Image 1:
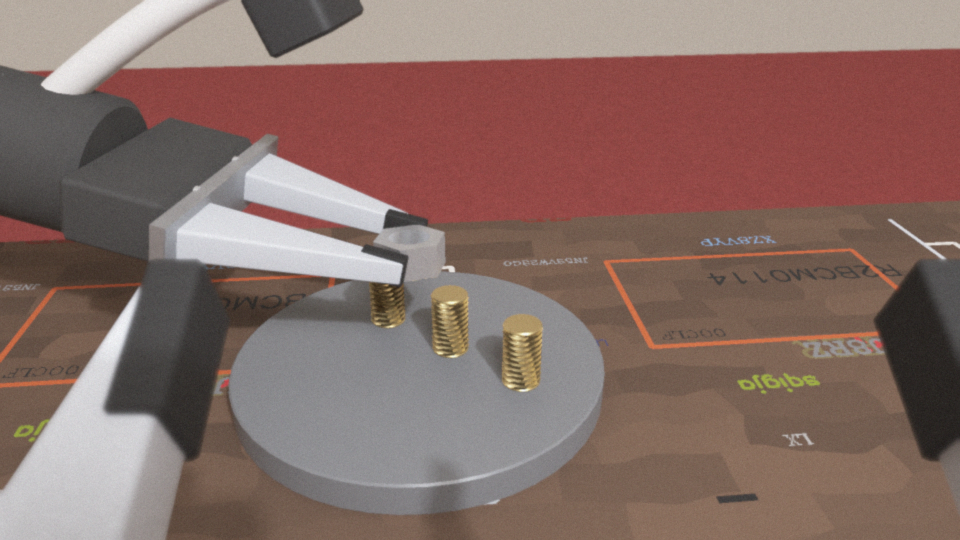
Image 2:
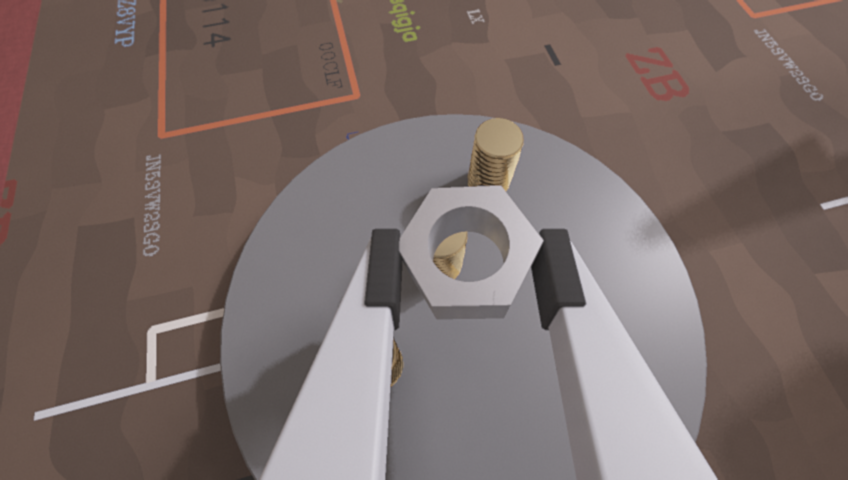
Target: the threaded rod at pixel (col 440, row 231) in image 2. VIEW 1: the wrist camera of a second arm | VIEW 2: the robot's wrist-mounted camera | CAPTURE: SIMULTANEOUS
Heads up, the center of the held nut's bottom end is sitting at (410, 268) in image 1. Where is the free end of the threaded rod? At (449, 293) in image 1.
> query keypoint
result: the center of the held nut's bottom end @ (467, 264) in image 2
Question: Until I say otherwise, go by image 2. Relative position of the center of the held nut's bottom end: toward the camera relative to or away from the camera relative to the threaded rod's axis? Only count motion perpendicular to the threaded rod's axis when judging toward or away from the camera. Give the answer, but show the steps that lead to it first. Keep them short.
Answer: Image 2: bottom at (467, 264), threaded rod at (440, 231)
Image 1: bottom at (410, 268), threaded rod at (449, 293)
Let g be the gap along the axis, d the offset away from image 2's camera, and s the offset to the right in image 2
s ≈ 8.0 mm
In image 2 it looks -7.2 mm out along the axis: 0.41 g + 0.91 d - 0.08 s = -7.2
In image 1 it looks 10.6 mm out along the axis: 0.87 g - 0.17 d - 0.46 s = 10.6
Solving: g = 13.8 mm, d = -13.4 mm
Final answer: Toward
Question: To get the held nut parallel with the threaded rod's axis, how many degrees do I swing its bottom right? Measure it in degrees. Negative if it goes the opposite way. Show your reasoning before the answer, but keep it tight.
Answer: Bottom at (467, 264)
10 mm back along its center line: (468, 248)
If it were straight, that would be at (471, 248)
The difference has a component of 3.4 px left
At about 4.77 px/mm, that's 3.4 / 4.77 = 0.7 mm
Its upper end leans asin(0.7 / 10) = 4° that way, so its bottom points right
Final answer: -4
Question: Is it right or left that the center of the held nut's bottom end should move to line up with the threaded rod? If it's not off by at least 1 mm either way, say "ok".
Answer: Left
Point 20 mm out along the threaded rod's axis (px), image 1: (448, 250)
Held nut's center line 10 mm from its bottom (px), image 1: (409, 245)
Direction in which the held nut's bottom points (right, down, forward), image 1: [0.01, 0.92, 0.39]
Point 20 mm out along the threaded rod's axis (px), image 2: (442, 196)
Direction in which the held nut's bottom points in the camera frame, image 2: [0.08, 0.39, 0.92]
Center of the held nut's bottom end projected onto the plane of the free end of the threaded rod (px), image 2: (463, 281)
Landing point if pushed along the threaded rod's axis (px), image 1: (412, 297)
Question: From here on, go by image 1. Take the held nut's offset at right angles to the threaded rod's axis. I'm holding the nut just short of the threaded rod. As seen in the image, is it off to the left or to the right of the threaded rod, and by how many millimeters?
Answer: To the left, 15.6 mm
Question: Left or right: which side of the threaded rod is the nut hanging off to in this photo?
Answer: left
